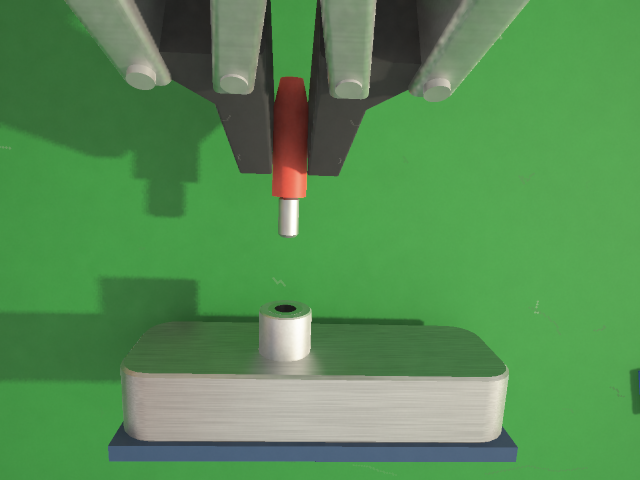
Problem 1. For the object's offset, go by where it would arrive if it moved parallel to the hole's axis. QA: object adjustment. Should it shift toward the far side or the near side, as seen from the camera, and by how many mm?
Near side, 3 mm

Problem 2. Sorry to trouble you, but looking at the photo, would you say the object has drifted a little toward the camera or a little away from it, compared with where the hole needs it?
away
